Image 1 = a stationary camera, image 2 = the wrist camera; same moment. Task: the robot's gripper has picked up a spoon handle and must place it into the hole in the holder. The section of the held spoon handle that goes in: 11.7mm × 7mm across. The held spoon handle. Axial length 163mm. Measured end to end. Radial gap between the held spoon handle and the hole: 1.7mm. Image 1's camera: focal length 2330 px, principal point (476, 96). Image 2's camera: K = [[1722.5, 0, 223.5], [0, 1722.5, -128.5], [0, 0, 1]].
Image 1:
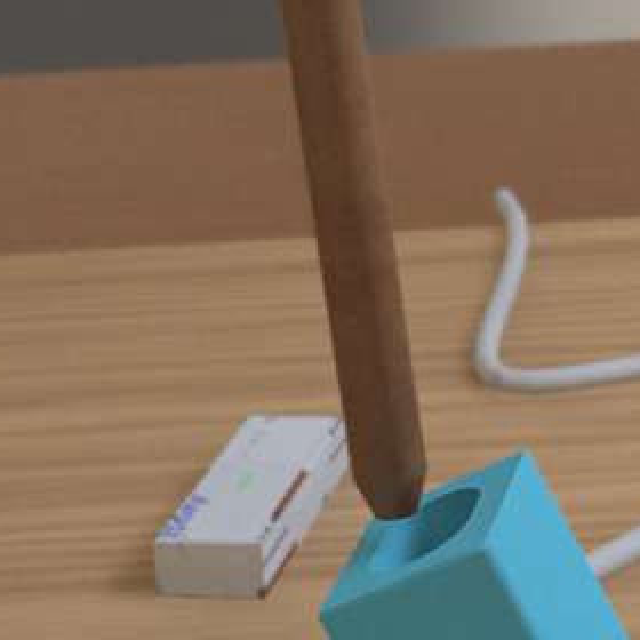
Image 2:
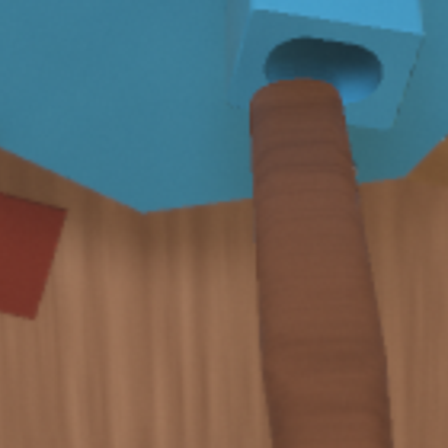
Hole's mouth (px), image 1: (425, 528)
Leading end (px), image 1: (395, 507)
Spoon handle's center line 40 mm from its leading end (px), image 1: (332, 87)
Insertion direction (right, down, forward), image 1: [0.46, 0.88, 0.12]
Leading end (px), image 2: (294, 94)
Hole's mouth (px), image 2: (323, 71)
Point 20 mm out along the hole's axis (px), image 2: (330, 186)
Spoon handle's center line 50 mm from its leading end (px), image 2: (316, 298)
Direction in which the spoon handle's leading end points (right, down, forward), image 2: [0.00, -0.28, 0.96]
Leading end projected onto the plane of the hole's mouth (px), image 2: (294, 83)
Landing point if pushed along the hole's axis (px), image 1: (405, 526)
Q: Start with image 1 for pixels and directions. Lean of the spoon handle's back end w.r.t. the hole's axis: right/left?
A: Right
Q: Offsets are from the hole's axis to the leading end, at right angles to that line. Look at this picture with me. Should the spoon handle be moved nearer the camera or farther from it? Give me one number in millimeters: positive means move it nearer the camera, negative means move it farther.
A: +4 mm
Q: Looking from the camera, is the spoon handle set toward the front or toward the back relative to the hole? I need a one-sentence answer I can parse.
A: It is set toward the back.
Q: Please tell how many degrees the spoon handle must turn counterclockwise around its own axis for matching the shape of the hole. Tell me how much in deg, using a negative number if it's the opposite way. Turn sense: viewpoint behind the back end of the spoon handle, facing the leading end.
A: -15
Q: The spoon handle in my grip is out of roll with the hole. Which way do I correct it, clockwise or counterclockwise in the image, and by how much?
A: Clockwise, by 15°.
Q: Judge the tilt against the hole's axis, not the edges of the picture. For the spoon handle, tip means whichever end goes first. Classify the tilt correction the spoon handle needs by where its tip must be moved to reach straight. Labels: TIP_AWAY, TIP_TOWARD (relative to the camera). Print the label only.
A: TIP_TOWARD
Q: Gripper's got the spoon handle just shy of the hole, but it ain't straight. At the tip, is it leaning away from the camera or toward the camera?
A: Away
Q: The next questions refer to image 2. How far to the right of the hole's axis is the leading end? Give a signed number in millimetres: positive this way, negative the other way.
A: -4
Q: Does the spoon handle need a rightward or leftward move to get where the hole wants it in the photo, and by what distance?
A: Rightward, 4 mm
